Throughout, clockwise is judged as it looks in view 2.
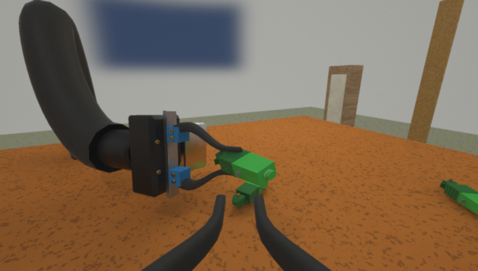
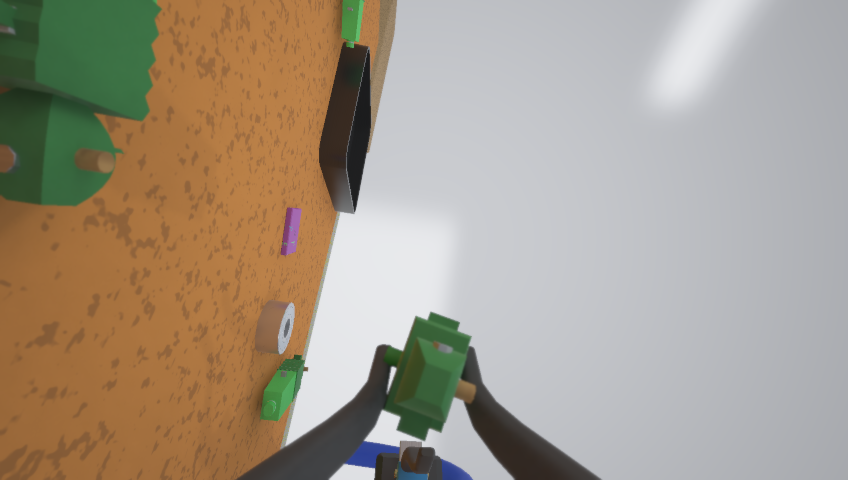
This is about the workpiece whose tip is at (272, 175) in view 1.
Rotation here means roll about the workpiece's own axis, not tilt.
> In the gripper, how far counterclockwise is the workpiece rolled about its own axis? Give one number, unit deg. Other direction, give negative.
-19
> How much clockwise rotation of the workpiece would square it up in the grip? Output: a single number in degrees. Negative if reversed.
-19
